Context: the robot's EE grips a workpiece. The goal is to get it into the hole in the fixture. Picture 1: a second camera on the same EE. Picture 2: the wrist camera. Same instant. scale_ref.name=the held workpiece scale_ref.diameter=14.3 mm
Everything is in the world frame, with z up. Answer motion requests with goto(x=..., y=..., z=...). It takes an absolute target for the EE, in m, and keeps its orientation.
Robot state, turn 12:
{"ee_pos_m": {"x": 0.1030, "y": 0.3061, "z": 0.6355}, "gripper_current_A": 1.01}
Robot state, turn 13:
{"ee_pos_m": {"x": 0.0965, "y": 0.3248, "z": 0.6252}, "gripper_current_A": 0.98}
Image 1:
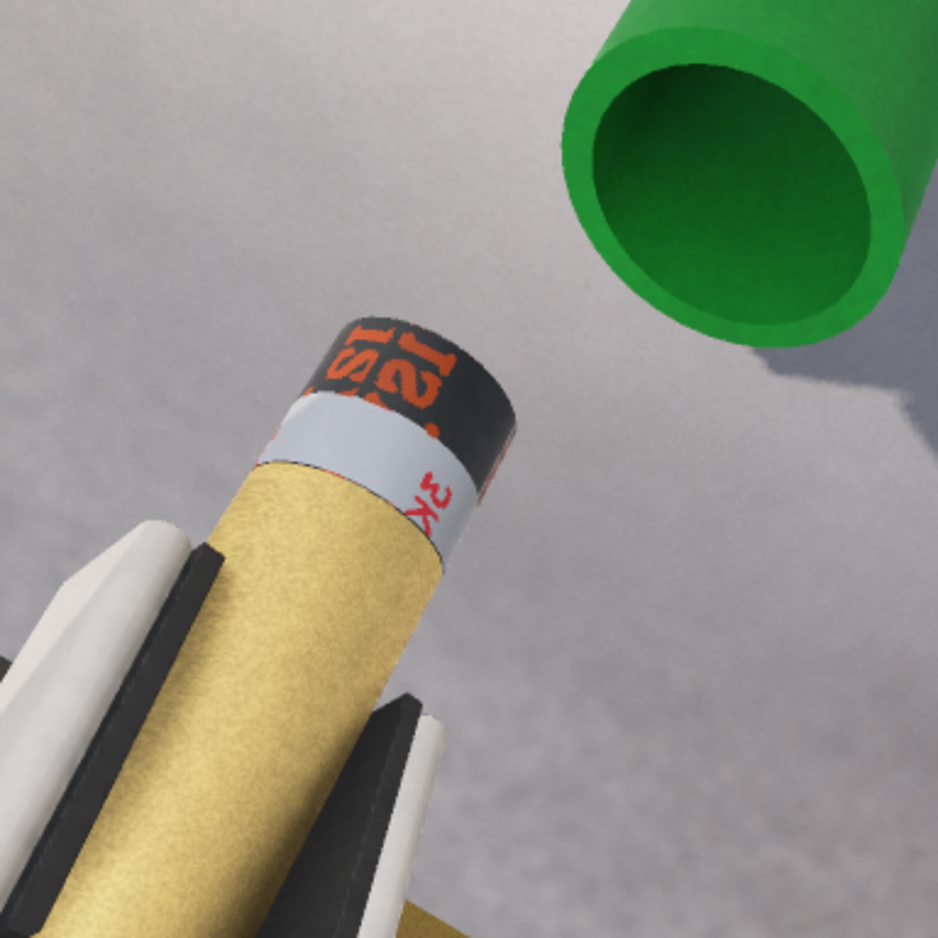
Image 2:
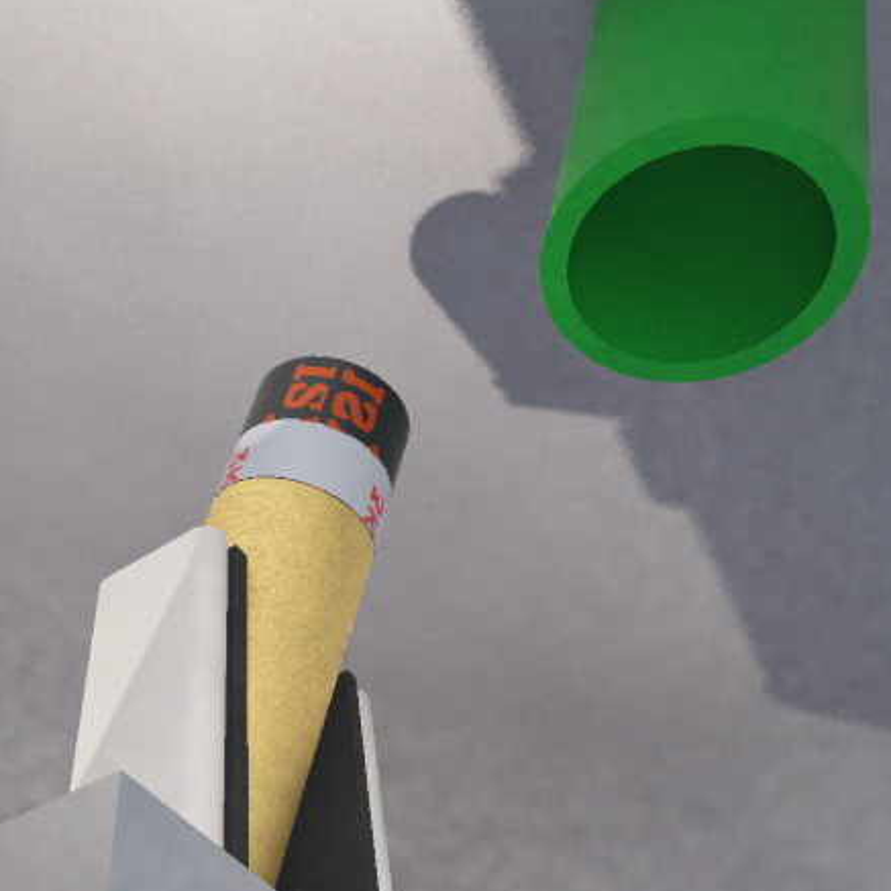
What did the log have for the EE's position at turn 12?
{"x": 0.1030, "y": 0.3061, "z": 0.6355}
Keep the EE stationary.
goto(x=0.0965, y=0.3248, z=0.6252)
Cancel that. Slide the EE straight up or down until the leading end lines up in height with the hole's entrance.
goto(x=0.0965, y=0.3248, z=0.6235)
